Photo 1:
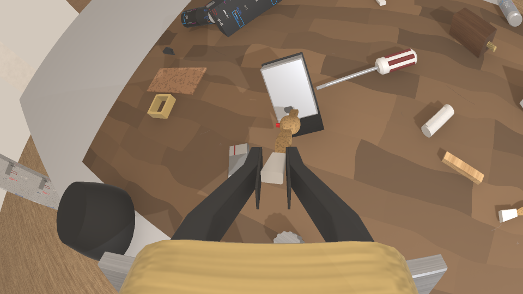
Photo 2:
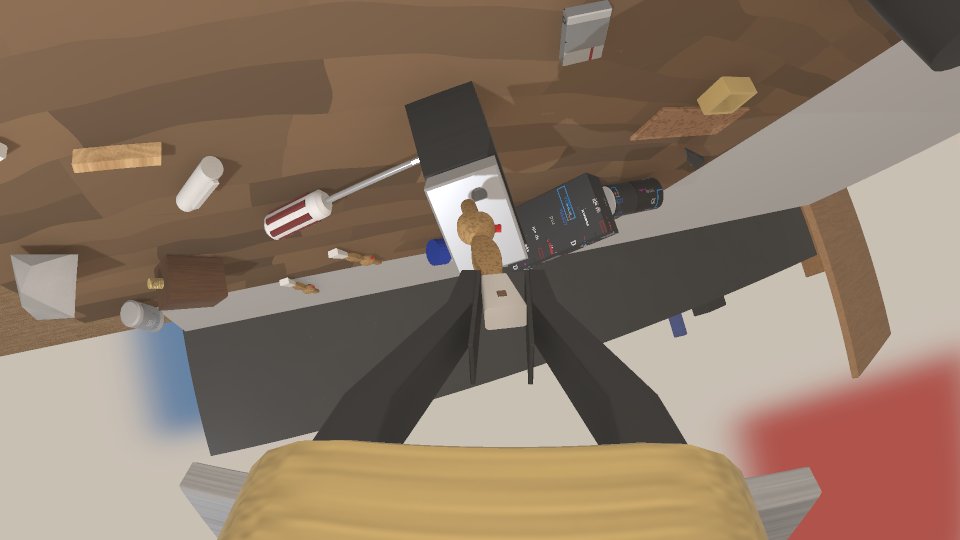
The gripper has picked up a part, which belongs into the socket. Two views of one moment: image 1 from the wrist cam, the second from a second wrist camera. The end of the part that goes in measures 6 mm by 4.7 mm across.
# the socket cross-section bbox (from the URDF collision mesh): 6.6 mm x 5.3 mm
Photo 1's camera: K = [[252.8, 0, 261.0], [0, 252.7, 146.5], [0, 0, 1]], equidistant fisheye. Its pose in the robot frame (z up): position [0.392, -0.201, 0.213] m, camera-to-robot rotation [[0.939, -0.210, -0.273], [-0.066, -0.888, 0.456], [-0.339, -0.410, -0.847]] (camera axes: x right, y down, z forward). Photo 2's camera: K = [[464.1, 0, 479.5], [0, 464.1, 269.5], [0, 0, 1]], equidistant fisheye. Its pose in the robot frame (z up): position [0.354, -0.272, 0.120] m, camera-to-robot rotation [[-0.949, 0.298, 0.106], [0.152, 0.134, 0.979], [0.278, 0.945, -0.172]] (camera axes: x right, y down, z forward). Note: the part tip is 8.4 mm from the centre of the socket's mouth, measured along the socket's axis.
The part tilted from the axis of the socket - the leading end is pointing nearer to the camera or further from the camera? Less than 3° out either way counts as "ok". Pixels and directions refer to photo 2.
ok
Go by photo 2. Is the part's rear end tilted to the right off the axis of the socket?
Yes
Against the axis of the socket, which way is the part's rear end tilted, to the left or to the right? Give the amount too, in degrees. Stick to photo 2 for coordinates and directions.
6.1° right
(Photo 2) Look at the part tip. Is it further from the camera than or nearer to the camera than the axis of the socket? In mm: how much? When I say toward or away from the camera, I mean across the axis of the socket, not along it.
1.5 mm further
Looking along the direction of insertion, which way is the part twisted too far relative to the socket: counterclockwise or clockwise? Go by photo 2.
clockwise
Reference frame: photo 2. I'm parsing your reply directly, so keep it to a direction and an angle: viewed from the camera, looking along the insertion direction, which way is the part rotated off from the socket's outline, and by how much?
clockwise 16.9°
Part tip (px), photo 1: [294, 111]
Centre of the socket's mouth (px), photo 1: [288, 109]
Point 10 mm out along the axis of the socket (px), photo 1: [288, 114]
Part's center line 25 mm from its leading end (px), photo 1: [289, 125]
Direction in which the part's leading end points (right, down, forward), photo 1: [0.24, -0.47, 0.85]
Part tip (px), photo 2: [468, 205]
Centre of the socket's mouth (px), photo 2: [479, 195]
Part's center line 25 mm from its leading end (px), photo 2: [476, 228]
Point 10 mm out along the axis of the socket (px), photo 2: [479, 203]
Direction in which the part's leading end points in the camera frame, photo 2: [-0.13, -0.44, 0.89]
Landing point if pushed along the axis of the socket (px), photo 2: [468, 199]
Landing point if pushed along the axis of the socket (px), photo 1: [294, 107]
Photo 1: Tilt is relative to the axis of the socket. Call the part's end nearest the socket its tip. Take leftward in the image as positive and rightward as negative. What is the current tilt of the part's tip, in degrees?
-6.0°
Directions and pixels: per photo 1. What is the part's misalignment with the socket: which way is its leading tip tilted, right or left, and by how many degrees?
Right, 6.0 degrees
